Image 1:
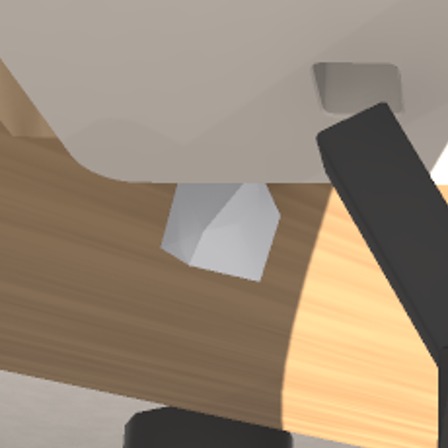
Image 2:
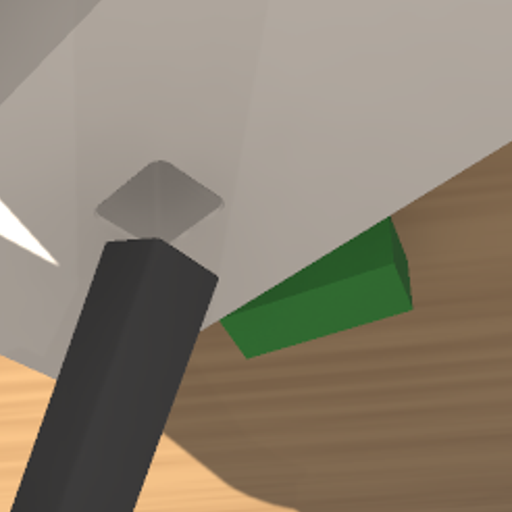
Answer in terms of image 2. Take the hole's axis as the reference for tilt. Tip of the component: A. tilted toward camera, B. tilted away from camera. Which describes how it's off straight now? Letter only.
A
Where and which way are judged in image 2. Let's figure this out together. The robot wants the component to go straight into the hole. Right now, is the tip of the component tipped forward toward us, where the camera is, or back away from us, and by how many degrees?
Forward toward us, 20 degrees.
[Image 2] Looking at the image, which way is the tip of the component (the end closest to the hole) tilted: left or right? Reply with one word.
right
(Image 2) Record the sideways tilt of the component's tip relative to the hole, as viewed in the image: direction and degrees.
Right, 22°
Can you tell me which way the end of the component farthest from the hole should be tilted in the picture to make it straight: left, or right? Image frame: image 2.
Right
